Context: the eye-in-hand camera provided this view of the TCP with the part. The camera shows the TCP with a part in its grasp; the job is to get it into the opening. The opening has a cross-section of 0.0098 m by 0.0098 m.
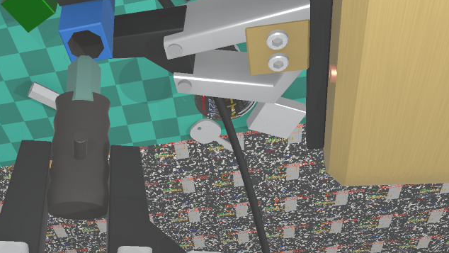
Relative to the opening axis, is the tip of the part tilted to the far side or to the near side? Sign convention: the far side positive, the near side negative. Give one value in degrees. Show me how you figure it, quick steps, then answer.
If it were straight, the part would be seen about 40° from end-on
It's seen about 41° from end-on
Its rear end leans 41 - 40 = 1° to the far side, so its tip points to the near side
Final answer: -1
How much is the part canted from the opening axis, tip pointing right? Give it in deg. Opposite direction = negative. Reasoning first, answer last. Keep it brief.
Tip at (84, 63)
30 mm back along its center line: (80, 145)
If it were straight, that would be at (77, 143)
The difference has a component of 3.9 px right
At about 4.12 px/mm, that's 3.9 / 4.12 = 0.9 mm
Its rear end leans asin(0.9 / 30) = 2° that way, so its tip points left
Final answer: -2
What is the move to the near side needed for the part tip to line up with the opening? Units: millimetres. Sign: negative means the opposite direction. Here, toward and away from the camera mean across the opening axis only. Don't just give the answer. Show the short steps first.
Tip at (84, 63), opening at (85, 45)
Gap along the axis ≈ 6.0 mm
Pushed straight in, it lands at (86, 49)
Its miss has a component of 3.9 px to the far side
Scale that way ≈ 2.86 px/mm
Offset = 3.9 / 2.86 = 1.4 mm
Final answer: +1.4
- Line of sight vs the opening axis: 38°
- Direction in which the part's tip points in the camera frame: [-0.02, -0.82, 0.57]
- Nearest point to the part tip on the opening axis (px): (84, 59)
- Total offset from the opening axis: 1.4 mm
